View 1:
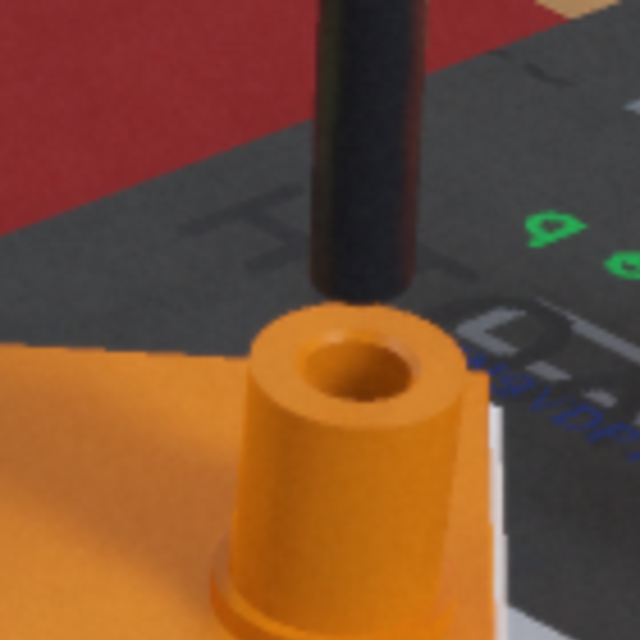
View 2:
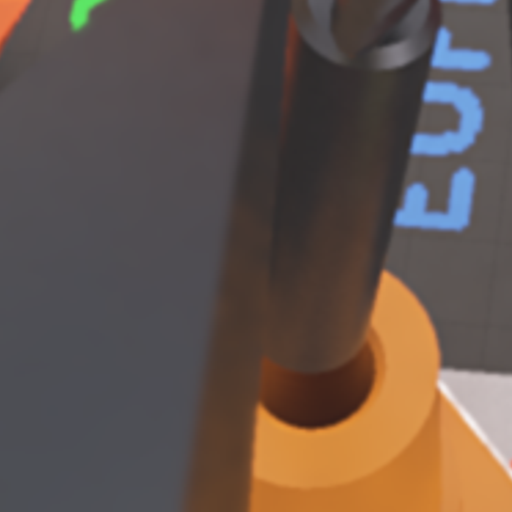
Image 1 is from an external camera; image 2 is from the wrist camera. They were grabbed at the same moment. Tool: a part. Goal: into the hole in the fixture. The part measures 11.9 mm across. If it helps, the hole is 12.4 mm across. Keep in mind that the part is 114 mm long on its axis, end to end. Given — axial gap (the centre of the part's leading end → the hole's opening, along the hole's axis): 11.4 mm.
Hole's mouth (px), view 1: (358, 365)
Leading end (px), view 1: (361, 279)
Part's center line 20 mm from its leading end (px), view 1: (367, 142)
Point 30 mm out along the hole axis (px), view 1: (384, 141)
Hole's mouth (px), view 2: (313, 366)
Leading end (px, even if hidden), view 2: (306, 320)
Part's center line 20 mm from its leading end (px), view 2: (328, 209)
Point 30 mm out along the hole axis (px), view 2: (294, 213)
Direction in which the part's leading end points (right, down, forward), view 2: [-0.12, 0.67, 0.73]
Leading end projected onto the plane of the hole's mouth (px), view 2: (313, 374)
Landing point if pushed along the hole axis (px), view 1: (352, 362)
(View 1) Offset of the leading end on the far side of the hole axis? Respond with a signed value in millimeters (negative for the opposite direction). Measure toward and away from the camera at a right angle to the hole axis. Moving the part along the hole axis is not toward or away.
0.5
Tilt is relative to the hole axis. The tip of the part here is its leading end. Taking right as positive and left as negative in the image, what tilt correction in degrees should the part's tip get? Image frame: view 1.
-3.1°
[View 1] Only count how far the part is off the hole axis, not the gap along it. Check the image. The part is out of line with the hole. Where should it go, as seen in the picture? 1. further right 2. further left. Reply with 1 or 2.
1
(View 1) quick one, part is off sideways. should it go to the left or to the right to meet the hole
to the right
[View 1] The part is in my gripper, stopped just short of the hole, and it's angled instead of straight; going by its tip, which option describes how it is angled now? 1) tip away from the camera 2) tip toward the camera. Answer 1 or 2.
1
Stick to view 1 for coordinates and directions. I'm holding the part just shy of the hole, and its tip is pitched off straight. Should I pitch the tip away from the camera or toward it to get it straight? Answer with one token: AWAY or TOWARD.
TOWARD
